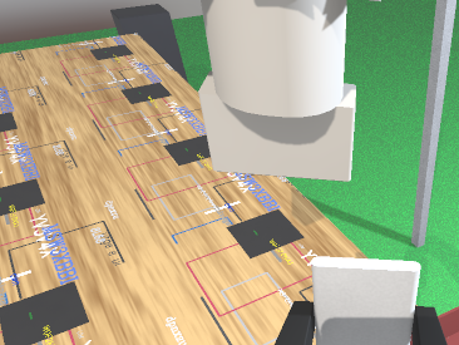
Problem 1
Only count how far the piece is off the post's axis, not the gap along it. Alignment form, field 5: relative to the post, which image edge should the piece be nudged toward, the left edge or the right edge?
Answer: Right edge

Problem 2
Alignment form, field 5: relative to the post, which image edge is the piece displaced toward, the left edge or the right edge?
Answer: Left edge

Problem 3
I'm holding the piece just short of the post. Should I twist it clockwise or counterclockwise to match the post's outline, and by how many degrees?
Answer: Clockwise, 3 degrees.

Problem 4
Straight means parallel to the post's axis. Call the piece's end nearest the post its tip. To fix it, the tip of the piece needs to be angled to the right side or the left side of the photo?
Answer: It needs to be angled to the right side.

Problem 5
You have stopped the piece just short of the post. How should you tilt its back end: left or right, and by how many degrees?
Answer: Left, 2°

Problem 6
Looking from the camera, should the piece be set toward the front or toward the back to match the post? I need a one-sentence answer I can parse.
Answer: It should be set toward the front.

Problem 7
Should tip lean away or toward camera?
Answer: toward

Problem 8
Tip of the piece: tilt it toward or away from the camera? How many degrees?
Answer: Toward, 7°

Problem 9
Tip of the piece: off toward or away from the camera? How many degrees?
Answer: Away, 7°
